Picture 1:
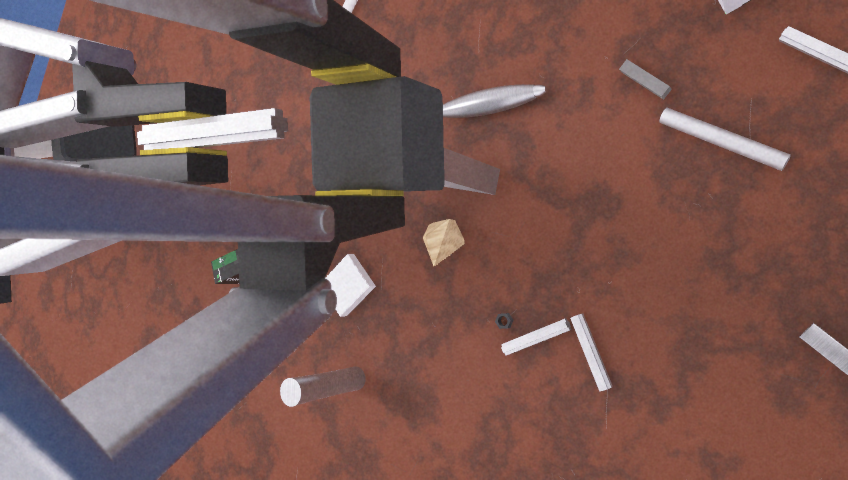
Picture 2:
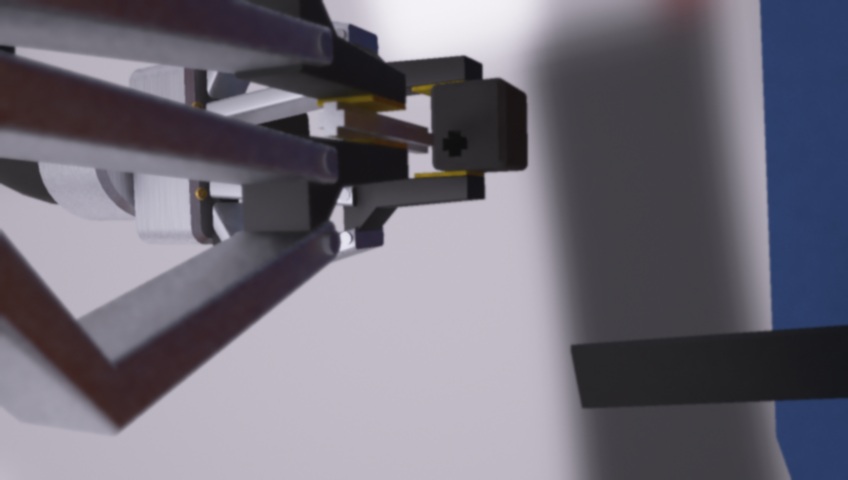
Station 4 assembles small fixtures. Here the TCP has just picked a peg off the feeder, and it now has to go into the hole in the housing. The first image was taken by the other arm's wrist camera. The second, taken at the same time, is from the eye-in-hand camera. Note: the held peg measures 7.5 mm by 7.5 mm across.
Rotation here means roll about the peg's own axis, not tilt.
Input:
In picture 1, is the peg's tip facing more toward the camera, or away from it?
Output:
toward
